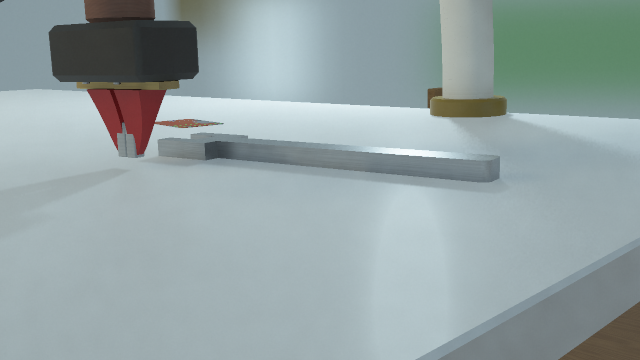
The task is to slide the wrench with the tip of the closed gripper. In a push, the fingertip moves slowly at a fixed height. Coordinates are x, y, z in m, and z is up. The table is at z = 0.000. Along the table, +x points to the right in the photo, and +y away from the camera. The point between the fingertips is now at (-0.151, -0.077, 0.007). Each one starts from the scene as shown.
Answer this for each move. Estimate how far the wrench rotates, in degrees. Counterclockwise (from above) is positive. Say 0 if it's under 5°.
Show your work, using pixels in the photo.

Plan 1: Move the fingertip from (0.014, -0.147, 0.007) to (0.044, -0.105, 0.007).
Center of mass: (299, 153)
Path: (359, 167) to (399, 156)
Looking along the push, its line passes 0.072 m right of the center of mass.
Pushing on the right turns it counterclockwise.
Answer: 14

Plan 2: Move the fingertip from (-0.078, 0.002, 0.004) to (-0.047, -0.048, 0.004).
Center of mass: (299, 153)
Path: (241, 143) to (275, 151)
Looking along the push, its line passes 0.001 m right of the center of mass.
That leaves almost no lever to turn it.
Answer: 0

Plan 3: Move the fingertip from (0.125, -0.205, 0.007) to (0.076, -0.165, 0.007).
Center of mass: (299, 153)
Path: (564, 179) to (462, 169)
The line of the push goes through the center of mass.
That leaves almost no lever to turn it.
Answer: 0

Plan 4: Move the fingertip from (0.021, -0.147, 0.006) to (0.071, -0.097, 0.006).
Center of mass: (299, 153)
Path: (370, 168) to (435, 154)
Looking along the push, its line passes 0.081 m right of the center of mass.
Pushing on the right turns it counterclockwise.
Answer: 21
